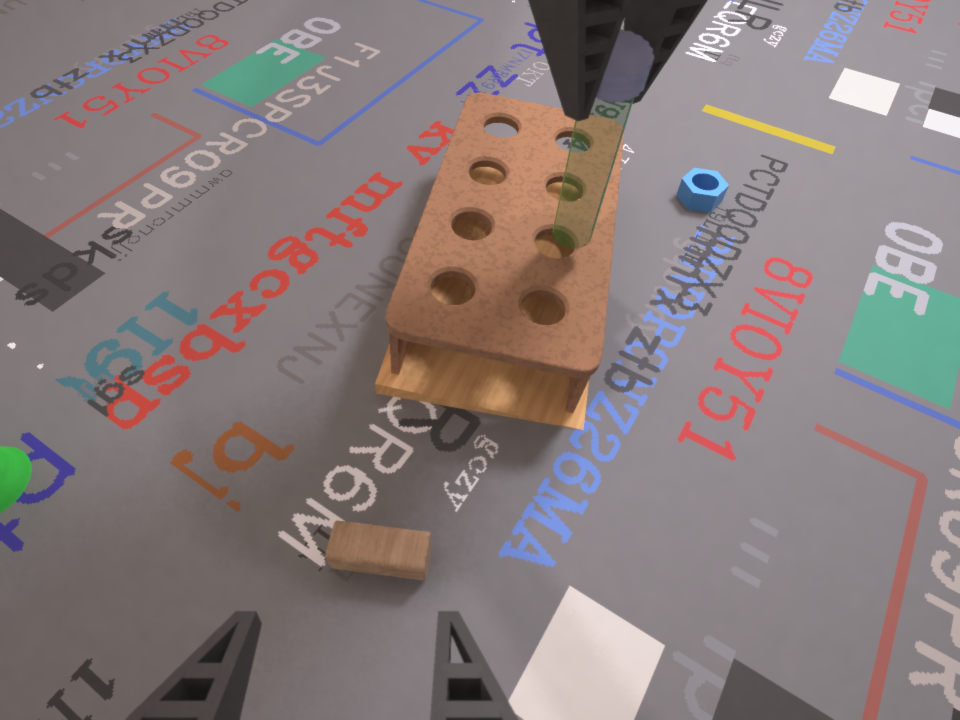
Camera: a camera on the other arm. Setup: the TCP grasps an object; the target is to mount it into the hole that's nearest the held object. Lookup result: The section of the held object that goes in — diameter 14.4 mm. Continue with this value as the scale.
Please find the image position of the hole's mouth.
(555, 241)
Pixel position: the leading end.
(571, 234)
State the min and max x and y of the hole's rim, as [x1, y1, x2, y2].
[534, 226, 575, 256]
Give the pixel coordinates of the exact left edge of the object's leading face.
(554, 229)
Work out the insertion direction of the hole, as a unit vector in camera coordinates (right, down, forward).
[-0.10, 0.56, 0.82]
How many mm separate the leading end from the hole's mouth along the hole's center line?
8.6 mm
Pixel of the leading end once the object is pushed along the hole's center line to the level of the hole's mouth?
(566, 250)
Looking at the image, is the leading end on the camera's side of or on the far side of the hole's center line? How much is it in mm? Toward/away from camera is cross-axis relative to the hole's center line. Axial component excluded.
camera's side, 3.5 mm
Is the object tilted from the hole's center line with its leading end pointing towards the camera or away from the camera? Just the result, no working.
away
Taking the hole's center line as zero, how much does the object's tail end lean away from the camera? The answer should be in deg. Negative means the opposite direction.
-8.8
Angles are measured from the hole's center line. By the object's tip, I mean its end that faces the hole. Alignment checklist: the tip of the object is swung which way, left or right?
right
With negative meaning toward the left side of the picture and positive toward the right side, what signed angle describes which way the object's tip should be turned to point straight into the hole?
-1.8°
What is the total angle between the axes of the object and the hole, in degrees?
9.0 degrees
